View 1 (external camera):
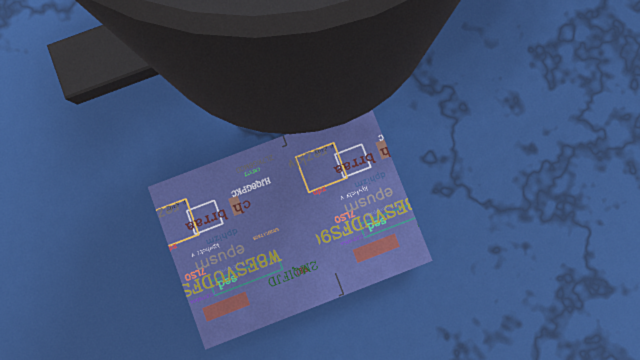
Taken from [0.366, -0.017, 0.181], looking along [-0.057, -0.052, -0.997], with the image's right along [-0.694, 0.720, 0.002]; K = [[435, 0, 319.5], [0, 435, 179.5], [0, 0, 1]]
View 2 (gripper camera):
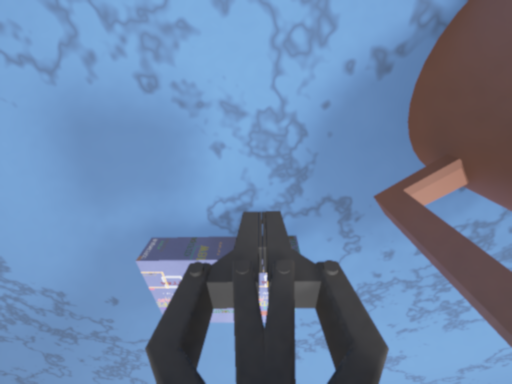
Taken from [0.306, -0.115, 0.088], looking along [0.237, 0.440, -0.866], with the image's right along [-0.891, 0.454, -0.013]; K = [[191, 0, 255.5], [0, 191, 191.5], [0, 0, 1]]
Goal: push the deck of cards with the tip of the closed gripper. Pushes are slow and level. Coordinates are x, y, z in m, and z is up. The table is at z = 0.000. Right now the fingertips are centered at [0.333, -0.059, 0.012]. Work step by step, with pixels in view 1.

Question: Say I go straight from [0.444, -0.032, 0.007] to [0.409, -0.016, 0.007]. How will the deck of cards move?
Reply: Center of mass: [290, 223]
Path: [152, 330] to [246, 293]
Looking along the push, its line passes 0.020 m right of the center of mass.
Pushing on the right turns it counterclockwise.
Answer: It slides, and turns counterclockwise by about 10° (seen from above).
